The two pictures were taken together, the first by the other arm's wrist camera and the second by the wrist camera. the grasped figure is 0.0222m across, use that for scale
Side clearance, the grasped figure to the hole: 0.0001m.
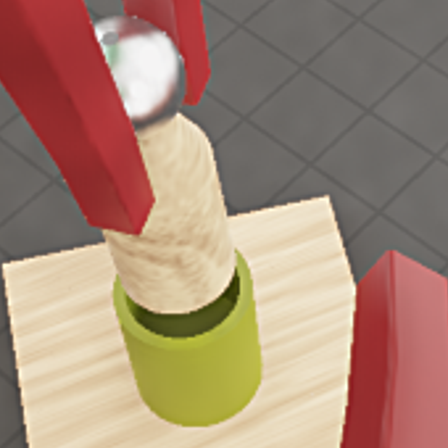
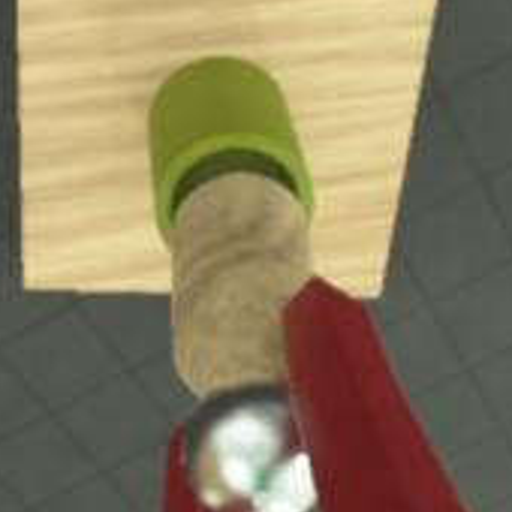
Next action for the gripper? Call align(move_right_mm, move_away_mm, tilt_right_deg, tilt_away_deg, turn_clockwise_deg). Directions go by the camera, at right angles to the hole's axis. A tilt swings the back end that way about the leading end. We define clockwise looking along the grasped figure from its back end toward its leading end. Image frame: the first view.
align(0.0, 0.0, 3, 1, 0)
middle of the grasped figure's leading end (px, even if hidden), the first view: [177, 264]
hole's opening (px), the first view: [182, 288]
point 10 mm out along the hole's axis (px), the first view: [177, 260]
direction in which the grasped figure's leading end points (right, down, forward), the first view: [0.04, 0.52, 0.85]
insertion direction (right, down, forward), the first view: [-0.01, 0.54, 0.84]
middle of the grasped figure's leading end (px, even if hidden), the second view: [239, 233]
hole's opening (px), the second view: [234, 208]
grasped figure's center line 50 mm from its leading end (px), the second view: [256, 423]
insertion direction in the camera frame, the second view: [-0.06, -0.62, 0.78]
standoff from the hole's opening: 8.7 mm
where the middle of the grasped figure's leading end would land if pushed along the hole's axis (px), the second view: [234, 208]
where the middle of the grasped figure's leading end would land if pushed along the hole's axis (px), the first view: [182, 288]
